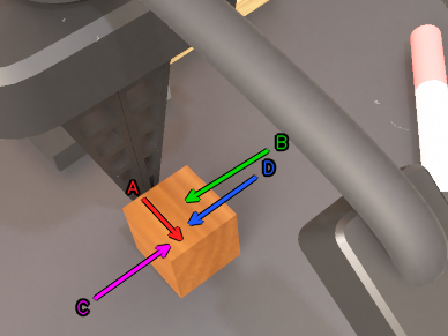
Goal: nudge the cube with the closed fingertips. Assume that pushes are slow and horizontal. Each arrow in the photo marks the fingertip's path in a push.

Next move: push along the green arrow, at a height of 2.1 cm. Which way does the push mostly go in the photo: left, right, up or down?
left

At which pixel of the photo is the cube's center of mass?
(184, 232)

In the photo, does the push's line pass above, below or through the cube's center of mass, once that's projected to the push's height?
Above it

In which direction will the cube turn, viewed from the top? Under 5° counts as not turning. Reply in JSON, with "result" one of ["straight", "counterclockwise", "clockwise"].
{"result": "counterclockwise"}
